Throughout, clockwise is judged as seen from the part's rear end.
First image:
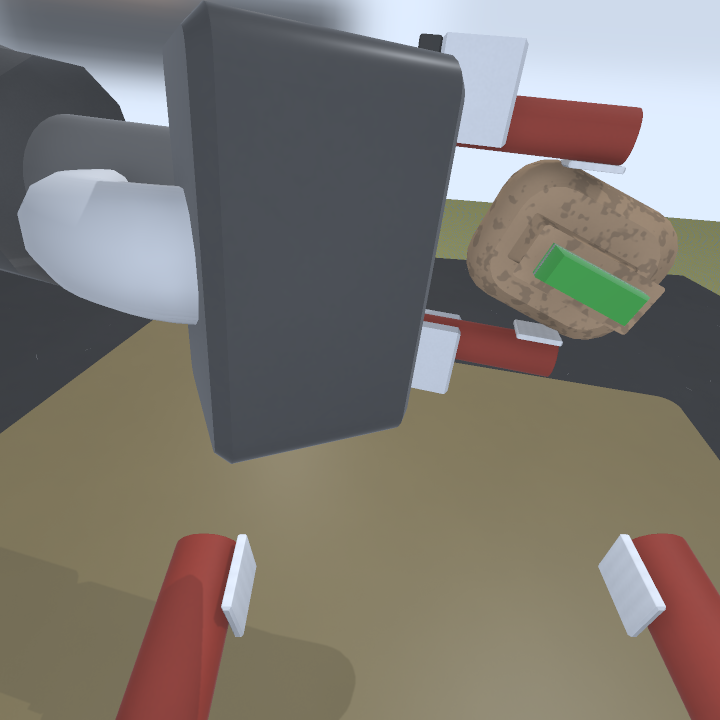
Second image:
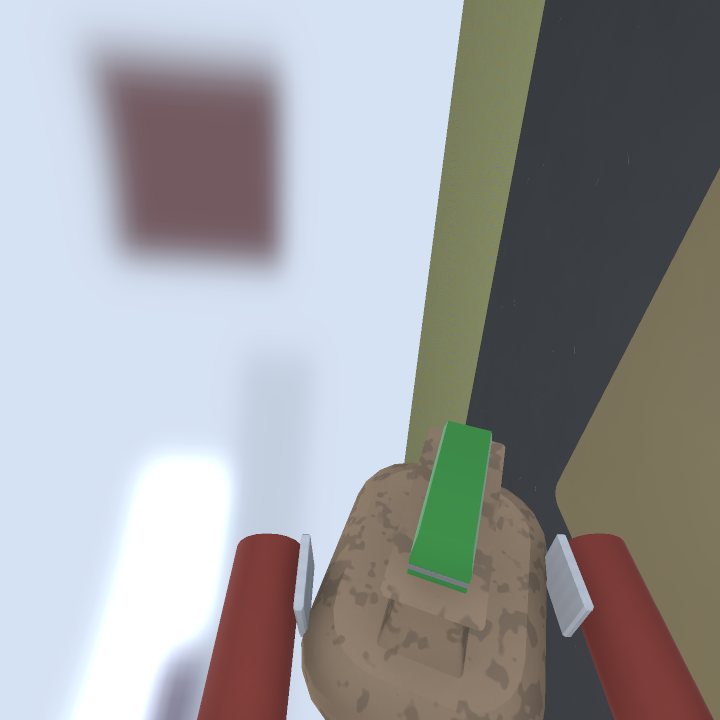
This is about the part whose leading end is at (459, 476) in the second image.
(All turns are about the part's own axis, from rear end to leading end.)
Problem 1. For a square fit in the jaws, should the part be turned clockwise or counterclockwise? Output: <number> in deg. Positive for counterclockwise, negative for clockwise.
-19
